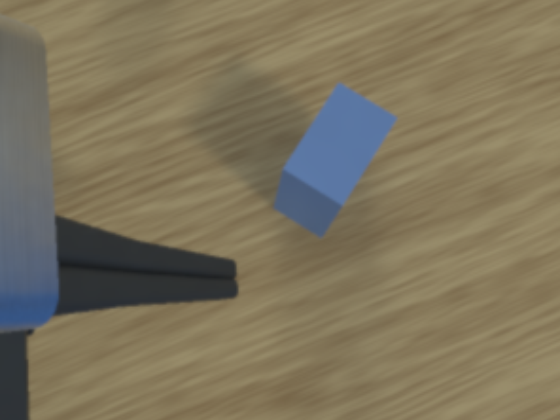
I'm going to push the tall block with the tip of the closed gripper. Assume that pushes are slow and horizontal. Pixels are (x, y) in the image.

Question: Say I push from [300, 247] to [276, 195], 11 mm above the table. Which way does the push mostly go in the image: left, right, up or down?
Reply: up

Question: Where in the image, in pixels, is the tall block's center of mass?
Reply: [329, 167]

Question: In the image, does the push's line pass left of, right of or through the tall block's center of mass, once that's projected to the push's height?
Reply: Left of it

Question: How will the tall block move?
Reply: It slides, and turns clockwise by about 25° (seen from above).
